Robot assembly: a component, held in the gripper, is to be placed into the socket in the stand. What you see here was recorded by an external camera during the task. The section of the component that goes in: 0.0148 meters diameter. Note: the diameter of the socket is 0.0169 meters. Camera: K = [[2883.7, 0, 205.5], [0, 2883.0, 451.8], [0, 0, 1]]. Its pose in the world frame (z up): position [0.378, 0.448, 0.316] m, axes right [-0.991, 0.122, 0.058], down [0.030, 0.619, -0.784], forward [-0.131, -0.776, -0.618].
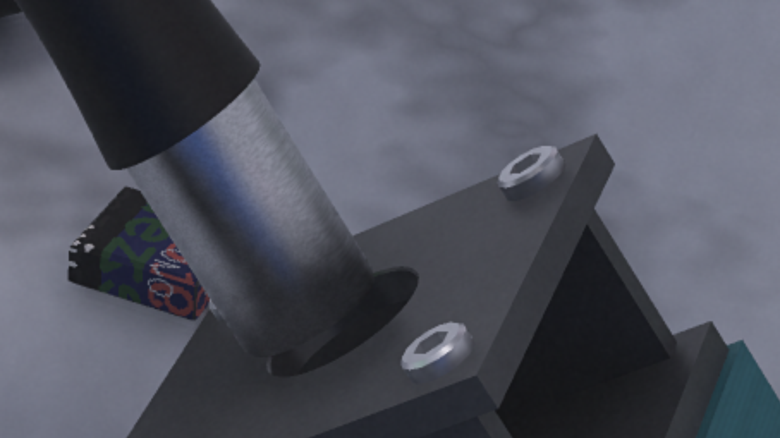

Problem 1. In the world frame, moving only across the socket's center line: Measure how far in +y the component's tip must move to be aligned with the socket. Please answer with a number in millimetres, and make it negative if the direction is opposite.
-1.3
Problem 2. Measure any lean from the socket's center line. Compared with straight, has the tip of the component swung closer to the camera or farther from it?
closer
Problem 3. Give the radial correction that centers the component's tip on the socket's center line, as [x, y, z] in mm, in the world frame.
[-1.8, -1.3, 0.8]
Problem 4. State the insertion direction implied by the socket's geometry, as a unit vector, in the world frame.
[-0.56, 0.28, -0.78]
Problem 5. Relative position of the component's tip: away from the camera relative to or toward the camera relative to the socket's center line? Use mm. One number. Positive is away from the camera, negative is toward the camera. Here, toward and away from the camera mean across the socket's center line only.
-1.0
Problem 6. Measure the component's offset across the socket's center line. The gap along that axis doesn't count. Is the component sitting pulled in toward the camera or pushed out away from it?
Pulled in toward the camera, 1.0 mm.
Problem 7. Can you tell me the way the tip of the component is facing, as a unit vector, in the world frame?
[-0.54, 0.32, -0.78]
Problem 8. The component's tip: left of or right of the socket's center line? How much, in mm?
2.1 mm left
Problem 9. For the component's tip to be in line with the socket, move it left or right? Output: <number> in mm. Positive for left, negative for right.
-2.1
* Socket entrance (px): [342, 321]
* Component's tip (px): [311, 314]
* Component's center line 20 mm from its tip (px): [202, 143]
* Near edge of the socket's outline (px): [358, 345]
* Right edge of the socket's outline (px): [414, 272]
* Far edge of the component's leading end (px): [300, 297]
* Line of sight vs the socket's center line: 71 degrees
